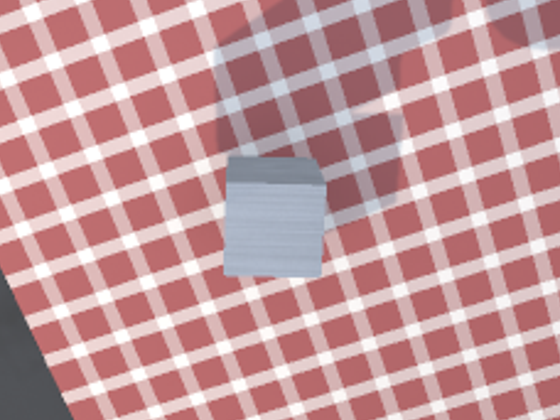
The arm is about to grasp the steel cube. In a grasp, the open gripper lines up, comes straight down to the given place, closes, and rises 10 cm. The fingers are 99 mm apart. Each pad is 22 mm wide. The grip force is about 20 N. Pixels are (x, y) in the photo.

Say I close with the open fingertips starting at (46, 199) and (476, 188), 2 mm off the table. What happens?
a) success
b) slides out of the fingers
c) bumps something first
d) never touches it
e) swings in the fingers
a
